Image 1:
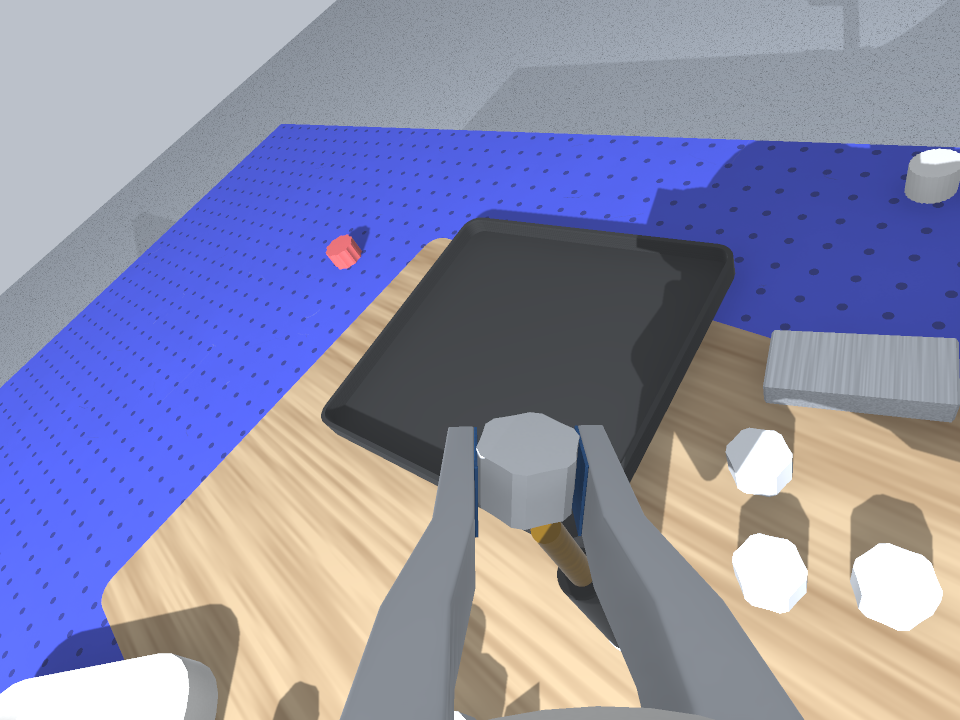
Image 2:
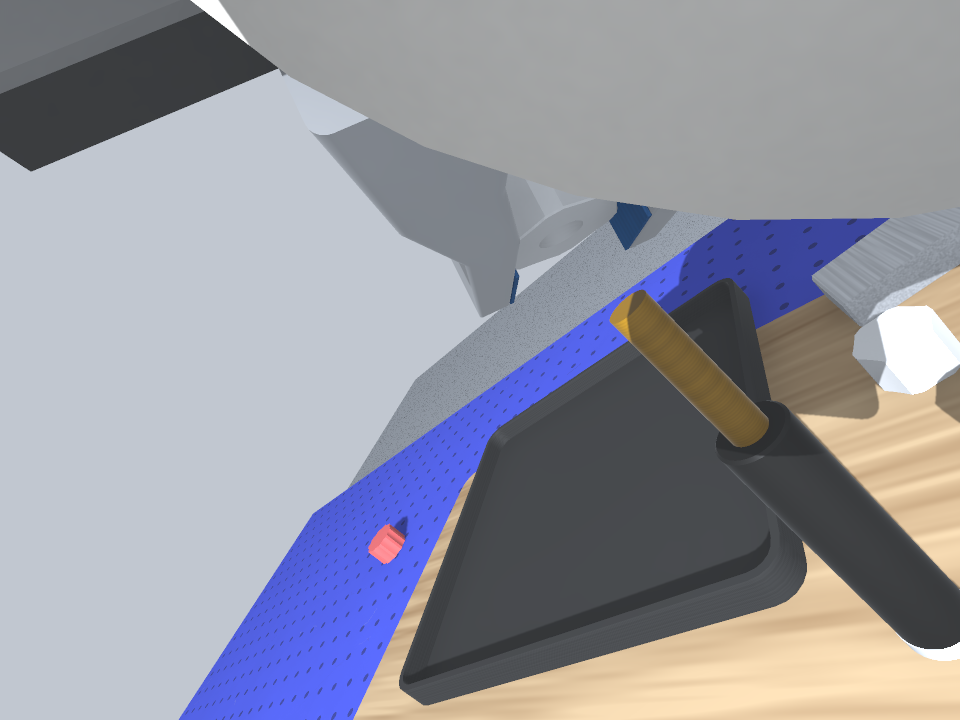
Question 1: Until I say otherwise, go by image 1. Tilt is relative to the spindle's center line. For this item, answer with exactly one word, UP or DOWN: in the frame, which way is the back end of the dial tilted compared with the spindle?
UP

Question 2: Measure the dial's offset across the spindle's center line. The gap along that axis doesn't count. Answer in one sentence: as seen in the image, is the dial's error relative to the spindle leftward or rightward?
Its error is rightward.

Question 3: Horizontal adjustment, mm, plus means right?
-0.8 mm

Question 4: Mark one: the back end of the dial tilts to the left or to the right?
right

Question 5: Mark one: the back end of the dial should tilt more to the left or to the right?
left

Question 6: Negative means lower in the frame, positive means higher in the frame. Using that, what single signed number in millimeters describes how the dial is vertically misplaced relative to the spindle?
+1.3 mm

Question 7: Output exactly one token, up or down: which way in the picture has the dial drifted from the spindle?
up

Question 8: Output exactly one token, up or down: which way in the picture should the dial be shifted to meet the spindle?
down
